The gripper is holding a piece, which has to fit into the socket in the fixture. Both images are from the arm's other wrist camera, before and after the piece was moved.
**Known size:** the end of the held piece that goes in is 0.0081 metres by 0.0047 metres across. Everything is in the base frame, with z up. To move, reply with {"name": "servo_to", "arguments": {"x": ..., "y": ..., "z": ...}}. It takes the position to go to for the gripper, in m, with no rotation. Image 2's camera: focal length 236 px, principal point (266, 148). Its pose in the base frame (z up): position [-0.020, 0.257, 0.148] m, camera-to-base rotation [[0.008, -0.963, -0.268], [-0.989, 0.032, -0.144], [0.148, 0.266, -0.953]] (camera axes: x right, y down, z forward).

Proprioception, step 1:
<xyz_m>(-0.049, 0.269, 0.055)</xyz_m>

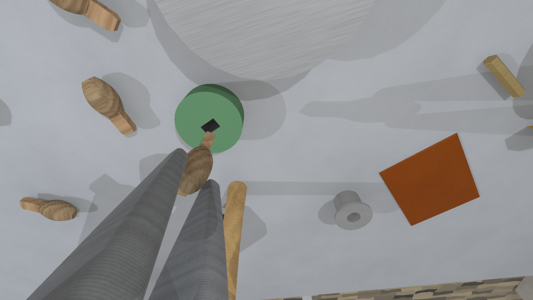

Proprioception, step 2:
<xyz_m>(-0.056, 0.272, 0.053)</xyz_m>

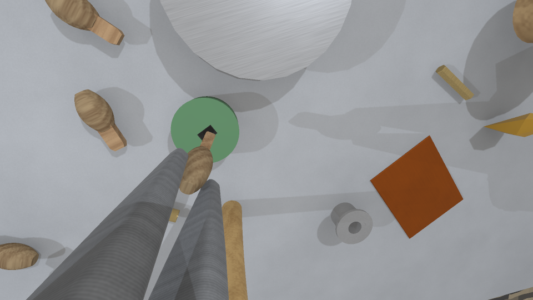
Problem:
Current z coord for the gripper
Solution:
0.053
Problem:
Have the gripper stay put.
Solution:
{"name": "servo_to", "arguments": {"x": -0.056, "y": 0.272, "z": 0.053}}
